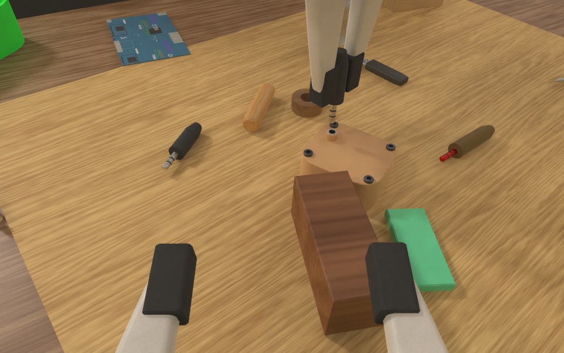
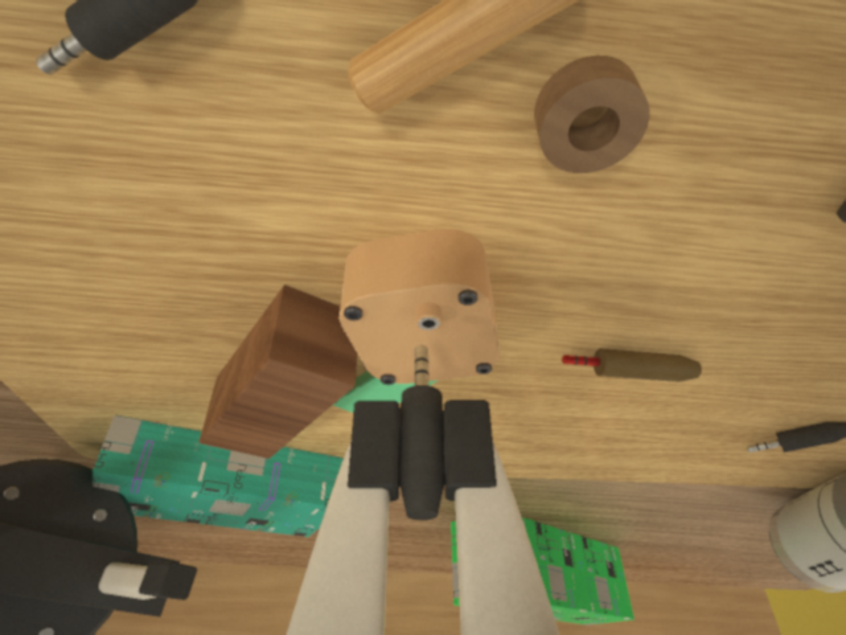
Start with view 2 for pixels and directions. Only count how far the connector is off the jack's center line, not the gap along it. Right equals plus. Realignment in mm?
1.9 mm
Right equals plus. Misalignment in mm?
-1.9 mm
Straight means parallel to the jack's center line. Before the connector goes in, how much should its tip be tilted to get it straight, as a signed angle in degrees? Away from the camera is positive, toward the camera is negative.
-2°
